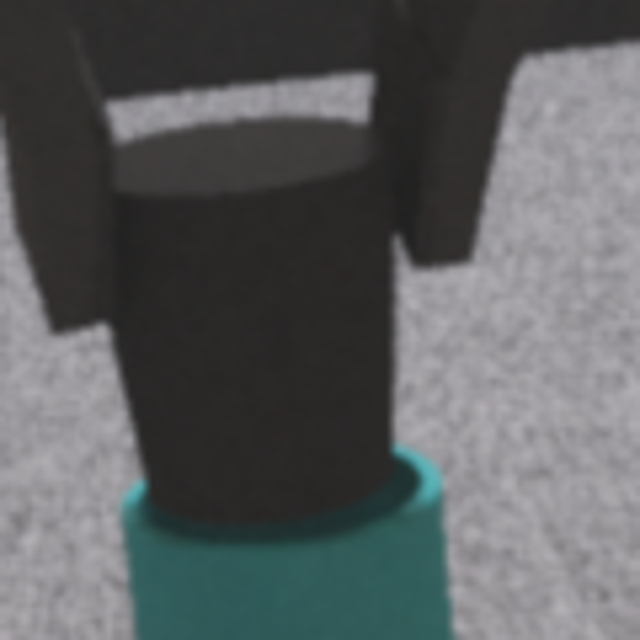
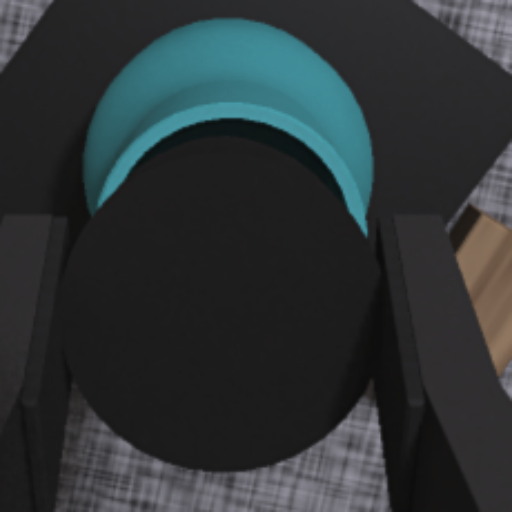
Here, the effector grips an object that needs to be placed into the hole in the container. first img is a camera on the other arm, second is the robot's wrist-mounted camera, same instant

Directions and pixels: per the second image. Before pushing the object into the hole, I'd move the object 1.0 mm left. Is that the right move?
Not yet. That move goes the wrong way. Shift the object 1.0 mm right. Then push it straight in.

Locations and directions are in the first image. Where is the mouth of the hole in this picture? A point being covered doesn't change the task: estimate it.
(279, 490)

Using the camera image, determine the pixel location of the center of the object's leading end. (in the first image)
(269, 478)

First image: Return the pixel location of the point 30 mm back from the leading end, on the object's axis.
(243, 221)

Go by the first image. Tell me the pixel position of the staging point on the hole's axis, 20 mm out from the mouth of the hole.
(262, 321)

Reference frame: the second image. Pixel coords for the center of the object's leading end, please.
(222, 241)

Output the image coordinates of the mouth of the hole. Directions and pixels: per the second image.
(230, 239)

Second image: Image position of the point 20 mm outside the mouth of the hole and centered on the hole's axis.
(231, 273)

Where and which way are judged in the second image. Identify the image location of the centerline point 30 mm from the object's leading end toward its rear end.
(222, 296)

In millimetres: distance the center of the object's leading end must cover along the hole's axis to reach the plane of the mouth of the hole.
1.5 mm

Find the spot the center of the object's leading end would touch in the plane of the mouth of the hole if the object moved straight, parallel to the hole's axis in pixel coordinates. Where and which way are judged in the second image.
(222, 238)

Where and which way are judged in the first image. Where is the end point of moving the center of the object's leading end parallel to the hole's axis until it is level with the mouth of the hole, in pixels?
(271, 491)
